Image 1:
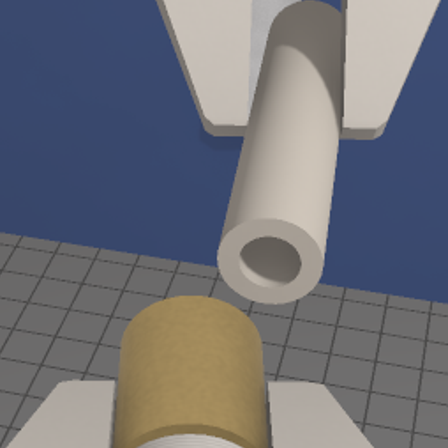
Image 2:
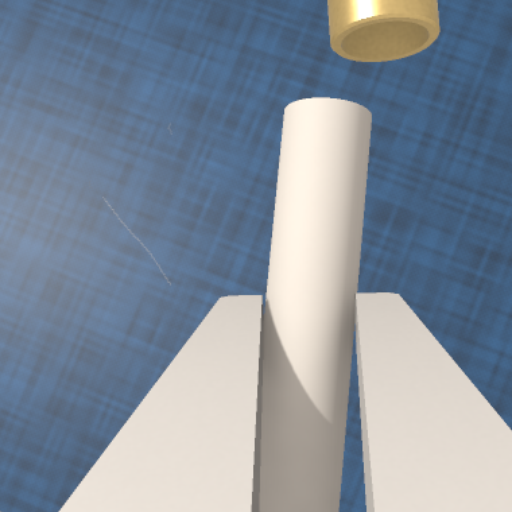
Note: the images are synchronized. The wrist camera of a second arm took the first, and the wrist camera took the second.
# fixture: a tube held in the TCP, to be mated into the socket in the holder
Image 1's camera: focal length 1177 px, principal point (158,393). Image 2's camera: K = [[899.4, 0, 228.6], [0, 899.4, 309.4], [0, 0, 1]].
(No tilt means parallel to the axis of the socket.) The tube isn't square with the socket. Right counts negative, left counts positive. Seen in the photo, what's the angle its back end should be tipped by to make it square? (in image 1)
9°
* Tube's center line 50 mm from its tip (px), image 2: (294,476)
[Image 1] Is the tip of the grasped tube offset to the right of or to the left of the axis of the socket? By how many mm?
Right, 9 mm
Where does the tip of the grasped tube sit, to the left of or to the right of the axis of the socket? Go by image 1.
Right
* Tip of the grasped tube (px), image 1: (269,262)
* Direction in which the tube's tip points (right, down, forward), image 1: [-0.17, 0.68, -0.71]
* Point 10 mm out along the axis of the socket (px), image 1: (191,293)
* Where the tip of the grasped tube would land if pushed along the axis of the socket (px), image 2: (322,36)
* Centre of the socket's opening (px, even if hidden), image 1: (191,349)
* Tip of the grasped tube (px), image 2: (327,114)
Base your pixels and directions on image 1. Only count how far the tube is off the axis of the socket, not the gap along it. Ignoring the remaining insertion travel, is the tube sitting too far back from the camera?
No.
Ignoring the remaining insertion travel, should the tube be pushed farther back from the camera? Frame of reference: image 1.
Yes.
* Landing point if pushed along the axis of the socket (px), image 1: (274,326)
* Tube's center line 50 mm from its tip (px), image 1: (306,54)
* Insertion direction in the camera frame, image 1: [-0.03, 0.68, -0.73]
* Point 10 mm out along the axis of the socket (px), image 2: (389,107)
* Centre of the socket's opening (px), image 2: (384,40)
